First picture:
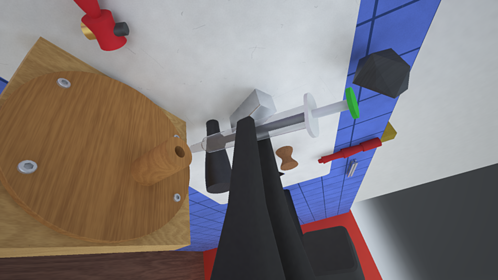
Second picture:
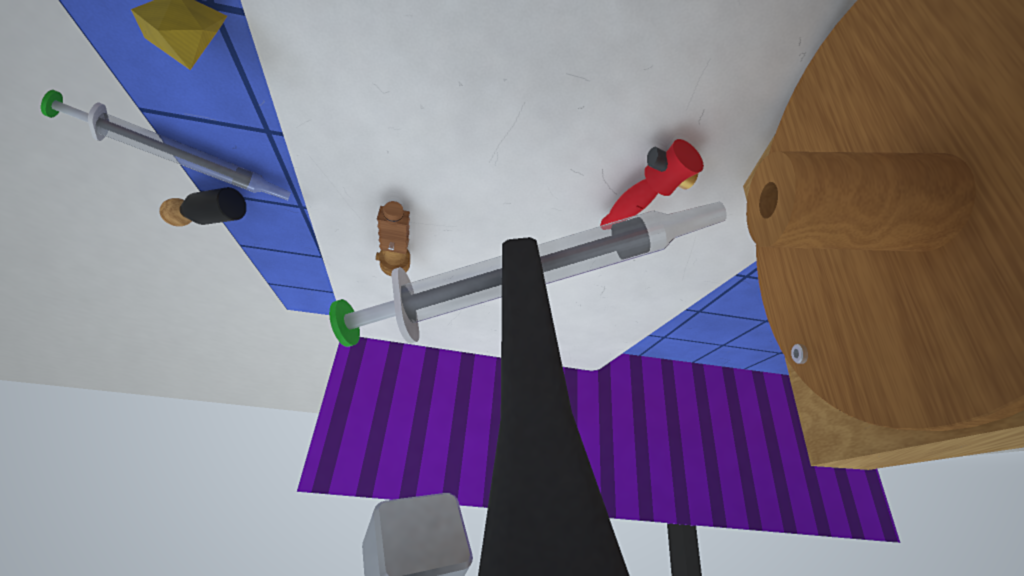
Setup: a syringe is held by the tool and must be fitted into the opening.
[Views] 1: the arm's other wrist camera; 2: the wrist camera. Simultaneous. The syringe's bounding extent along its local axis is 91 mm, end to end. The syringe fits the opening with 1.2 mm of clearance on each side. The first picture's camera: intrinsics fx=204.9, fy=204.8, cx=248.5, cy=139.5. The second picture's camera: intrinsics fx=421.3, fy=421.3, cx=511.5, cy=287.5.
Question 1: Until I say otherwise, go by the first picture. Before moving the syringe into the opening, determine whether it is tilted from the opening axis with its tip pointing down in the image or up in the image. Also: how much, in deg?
8° up
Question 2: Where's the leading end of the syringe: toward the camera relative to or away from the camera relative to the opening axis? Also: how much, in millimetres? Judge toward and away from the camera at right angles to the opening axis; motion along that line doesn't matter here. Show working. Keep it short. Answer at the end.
The first picture: tip at (192, 149), opening at (179, 151)
The second picture: tip at (721, 211), opening at (768, 200)
Let g be the gap along the axis, d the offset away from the first picture's camera, and s the offset downward in the first picture
s ≈ 2.4 mm
In the first picture it looks 7.0 mm out along the axis: 0.78 g + 0.62 d - 0.01 s = 7.0
In the second picture it looks 2.7 mm across the axis (down is positive): -0.99 d + 0.13 s = 2.7
Solving: g = 10.9 mm, d = -2.4 mm
So: 2.4 mm toward
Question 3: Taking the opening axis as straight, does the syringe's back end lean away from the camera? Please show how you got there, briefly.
If it were straight, the syringe would be seen about 55° from end-on
It's seen about 39° from end-on
Its back end leans 55 - 39 = 16° toward the camera, so its tip points away from the camera
So: No
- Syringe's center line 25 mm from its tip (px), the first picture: (221, 140)
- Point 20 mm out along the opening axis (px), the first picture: (203, 138)
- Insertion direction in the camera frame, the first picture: [-0.83, 0.43, 0.35]
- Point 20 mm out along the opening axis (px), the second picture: (677, 198)
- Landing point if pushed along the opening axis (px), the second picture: (771, 212)
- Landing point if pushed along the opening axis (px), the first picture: (179, 156)
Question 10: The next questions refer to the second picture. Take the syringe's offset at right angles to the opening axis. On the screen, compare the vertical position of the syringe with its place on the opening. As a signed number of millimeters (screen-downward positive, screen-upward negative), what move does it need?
-2.7 mm
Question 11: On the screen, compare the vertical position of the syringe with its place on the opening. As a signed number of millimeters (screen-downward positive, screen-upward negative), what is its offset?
+2.7 mm
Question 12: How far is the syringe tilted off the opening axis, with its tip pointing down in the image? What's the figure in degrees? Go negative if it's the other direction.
-18
